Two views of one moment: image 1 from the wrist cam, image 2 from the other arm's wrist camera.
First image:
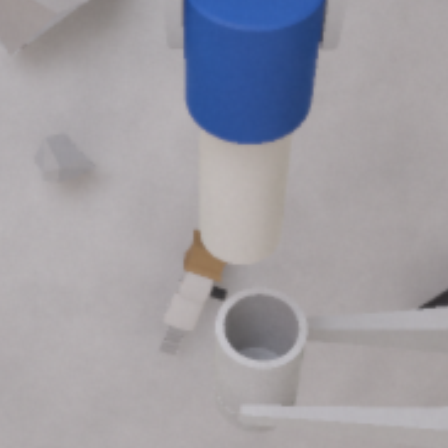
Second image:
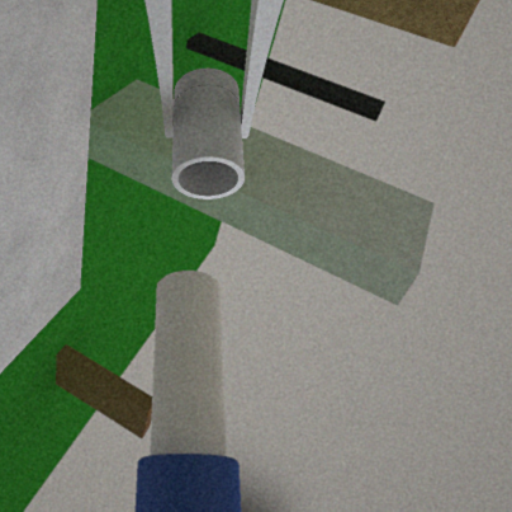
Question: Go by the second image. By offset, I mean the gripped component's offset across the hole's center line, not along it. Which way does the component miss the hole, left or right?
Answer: left
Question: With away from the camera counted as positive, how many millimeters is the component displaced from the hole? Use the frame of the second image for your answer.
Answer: 5.0 mm
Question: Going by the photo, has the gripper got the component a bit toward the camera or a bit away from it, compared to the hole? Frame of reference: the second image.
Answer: A bit away from the camera, 5.0 mm.
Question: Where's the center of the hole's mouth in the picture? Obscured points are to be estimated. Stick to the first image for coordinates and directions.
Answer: [261, 326]
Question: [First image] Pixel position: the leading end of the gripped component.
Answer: [240, 234]
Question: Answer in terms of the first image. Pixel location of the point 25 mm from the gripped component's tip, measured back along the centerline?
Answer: [245, 153]
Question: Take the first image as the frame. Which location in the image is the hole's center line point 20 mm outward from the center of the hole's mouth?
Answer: [266, 276]
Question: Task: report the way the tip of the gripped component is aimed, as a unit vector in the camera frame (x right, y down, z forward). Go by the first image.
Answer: [0.02, 0.62, 0.79]
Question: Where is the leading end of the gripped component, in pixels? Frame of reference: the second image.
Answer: [188, 282]
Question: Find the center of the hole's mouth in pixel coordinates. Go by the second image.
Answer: [208, 179]
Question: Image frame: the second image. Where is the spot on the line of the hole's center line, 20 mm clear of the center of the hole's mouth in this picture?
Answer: [209, 245]
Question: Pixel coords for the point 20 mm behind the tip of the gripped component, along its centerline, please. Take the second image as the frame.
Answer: [188, 364]
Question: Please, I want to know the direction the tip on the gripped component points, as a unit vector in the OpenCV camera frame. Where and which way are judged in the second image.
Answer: [0.01, -0.83, 0.56]
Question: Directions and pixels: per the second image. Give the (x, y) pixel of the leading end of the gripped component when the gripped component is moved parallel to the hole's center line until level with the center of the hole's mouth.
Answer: [189, 190]
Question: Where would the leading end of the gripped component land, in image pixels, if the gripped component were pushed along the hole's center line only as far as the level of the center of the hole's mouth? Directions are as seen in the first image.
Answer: [236, 306]
